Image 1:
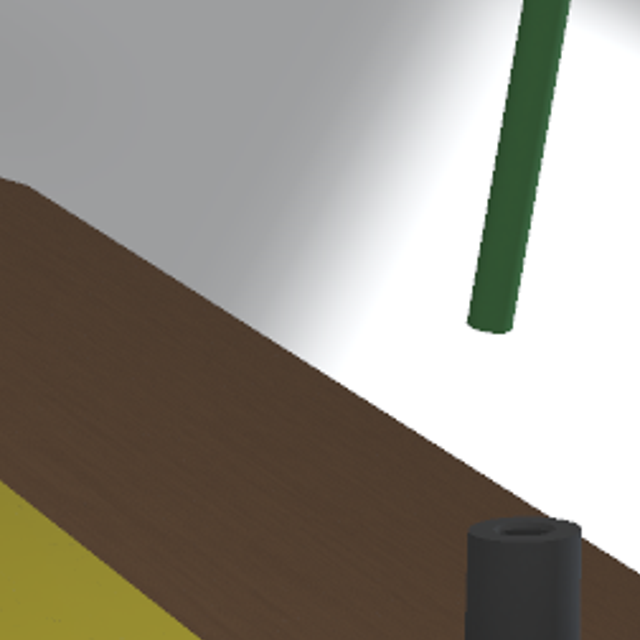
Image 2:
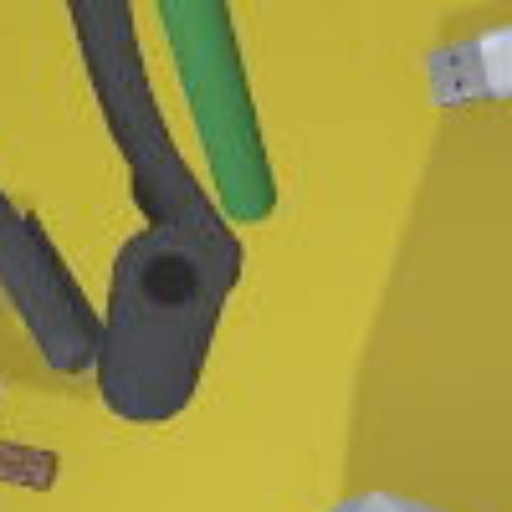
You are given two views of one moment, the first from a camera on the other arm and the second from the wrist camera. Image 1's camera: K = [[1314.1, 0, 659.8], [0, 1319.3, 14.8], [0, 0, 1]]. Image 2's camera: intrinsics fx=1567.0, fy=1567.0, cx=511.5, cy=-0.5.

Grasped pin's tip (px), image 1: [489, 325]
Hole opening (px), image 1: [525, 528]
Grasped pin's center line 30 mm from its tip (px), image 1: [534, 74]
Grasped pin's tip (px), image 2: [249, 199]
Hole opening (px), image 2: [171, 276]
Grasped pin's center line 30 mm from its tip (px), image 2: [199, 28]
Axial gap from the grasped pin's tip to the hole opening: 22.0 mm
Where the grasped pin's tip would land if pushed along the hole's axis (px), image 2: [224, 275]
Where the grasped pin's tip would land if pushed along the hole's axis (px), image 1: [483, 522]
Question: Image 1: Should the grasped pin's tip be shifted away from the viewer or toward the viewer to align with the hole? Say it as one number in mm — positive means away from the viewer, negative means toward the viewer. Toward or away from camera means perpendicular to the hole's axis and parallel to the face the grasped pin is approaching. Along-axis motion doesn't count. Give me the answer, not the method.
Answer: -3.3
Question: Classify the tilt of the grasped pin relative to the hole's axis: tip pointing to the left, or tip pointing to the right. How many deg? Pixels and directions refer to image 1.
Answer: Left, 8 degrees
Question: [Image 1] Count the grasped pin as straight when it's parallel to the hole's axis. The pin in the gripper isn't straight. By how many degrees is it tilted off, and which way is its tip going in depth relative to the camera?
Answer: 14°, tip away from the camera
